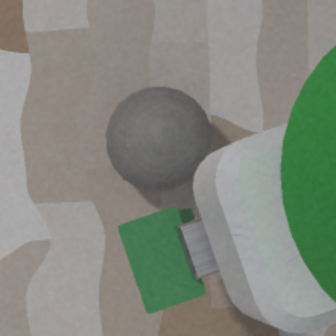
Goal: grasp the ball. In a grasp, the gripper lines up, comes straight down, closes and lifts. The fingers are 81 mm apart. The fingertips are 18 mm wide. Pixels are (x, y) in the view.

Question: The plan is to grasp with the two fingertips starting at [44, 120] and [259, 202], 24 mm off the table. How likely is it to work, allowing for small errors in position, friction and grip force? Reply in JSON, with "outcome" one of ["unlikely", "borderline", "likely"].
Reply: {"outcome": "borderline"}
